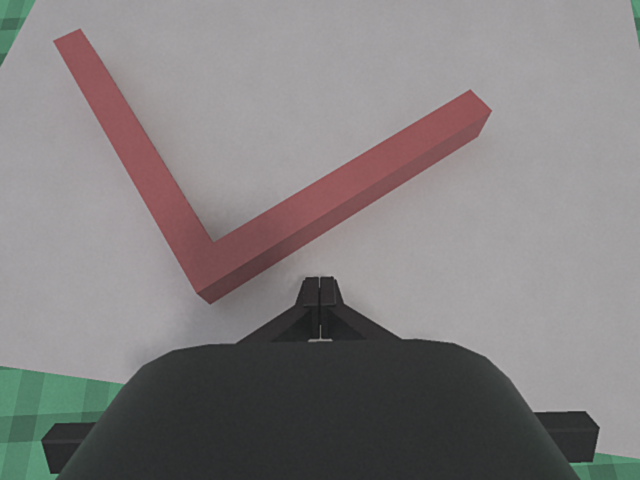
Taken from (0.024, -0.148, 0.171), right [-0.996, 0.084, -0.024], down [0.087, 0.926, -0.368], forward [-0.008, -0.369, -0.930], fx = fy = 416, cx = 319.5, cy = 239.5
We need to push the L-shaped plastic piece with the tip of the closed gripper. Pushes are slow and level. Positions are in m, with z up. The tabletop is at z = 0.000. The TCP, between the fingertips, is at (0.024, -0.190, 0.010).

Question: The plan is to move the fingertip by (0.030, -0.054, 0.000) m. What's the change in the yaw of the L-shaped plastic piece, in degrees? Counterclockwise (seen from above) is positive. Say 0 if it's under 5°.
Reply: 0

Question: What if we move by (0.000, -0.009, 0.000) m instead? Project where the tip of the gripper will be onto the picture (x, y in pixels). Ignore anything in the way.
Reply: (318, 271)

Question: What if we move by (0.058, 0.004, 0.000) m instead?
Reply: (174, 316)

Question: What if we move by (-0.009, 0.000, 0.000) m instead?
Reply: (343, 290)

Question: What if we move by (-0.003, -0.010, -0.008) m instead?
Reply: (326, 272)
